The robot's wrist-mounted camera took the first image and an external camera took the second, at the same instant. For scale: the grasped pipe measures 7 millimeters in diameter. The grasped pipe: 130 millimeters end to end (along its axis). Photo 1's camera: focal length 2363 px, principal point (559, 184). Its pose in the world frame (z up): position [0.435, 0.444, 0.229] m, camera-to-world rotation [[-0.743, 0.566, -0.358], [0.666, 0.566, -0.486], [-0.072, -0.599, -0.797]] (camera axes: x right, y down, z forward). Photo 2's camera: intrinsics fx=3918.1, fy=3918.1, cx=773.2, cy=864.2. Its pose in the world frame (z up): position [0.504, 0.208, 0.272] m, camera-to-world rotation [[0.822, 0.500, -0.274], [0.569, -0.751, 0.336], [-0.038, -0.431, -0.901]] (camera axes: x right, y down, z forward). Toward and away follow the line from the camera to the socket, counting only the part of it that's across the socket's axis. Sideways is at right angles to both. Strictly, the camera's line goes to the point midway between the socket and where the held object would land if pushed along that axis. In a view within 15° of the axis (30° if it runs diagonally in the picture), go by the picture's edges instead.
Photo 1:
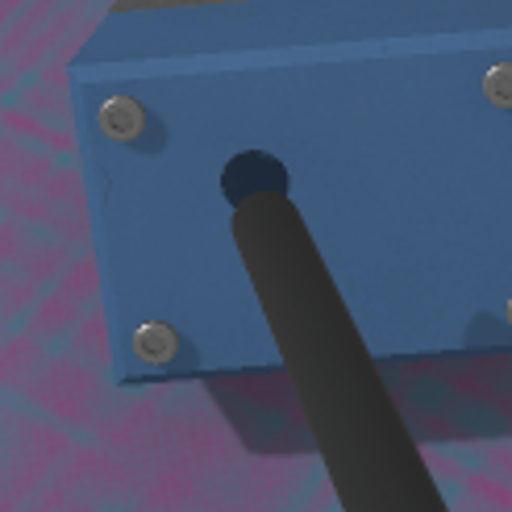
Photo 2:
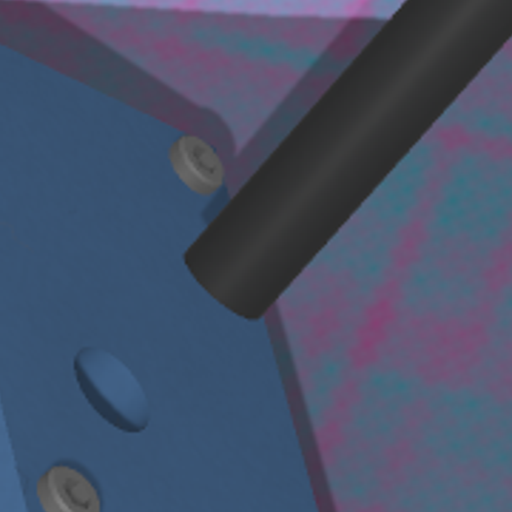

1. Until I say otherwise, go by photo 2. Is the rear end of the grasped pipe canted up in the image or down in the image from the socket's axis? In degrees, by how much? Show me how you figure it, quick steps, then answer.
Leading end at (222, 285)
20 mm back along its center line: (403, 81)
If it were straight, that would be at (422, 129)
The difference has a component of 51.0 px up in the image
At about 14.68 px/mm, that's 51.0 / 14.68 = 3.5 mm
Its rear end leans asin(3.5 / 20) = 10° that way, so its leading end points down in the image
Answer: Up, 10°
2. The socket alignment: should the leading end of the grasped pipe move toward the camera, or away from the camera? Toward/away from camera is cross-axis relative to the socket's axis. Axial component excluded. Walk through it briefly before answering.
Photo 2: leading end at (222, 285), socket at (112, 389)
Photo 1: leading end at (265, 224), socket at (255, 183)
Let g be the gap along the axis, d the offset away from photo 2's camera, and s the offset downward in photo 2
s ≈ -1.1 mm
In photo 2 it looks 10.8 mm out along the axis: 0.86 g + 0.51 d = 10.8
In photo 1 it looks 2.6 mm across the axis (right is positive): 0.94 d - 0.35 s = 2.6
Solving: g = 11.2 mm, d = 2.4 mm
Answer: Toward
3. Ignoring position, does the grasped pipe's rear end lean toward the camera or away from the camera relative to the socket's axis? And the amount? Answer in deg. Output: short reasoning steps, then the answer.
If it were straight, the grasped pipe would be seen about 61° from end-on
It's seen about 72° from end-on
Its rear end leans 72 - 61 = 11° away from the camera, so its leading end points toward the camera
Answer: Away, 11°
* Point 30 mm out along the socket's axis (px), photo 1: (215, 278)
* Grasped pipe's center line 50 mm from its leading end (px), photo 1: (350, 412)
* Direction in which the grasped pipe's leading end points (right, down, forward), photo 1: [-0.25, -0.29, 0.92]
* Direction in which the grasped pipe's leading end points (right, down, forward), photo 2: [-0.68, 0.67, 0.31]
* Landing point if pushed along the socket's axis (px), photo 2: (115, 368)
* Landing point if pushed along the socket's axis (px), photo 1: (278, 190)
